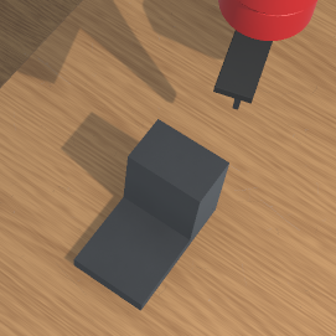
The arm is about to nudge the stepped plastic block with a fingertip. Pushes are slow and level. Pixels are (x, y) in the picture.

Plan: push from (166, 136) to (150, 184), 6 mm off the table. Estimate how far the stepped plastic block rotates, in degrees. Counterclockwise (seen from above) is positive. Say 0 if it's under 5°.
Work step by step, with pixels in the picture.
In the picture, it goes mostly down.
The center of mass is at (164, 198). Projected to the push's height, it's at (162, 213).
The push's line passes left of the center of mass.
Pushing down, left of the center of mass, turns it counterclockwise.
Answer: 18
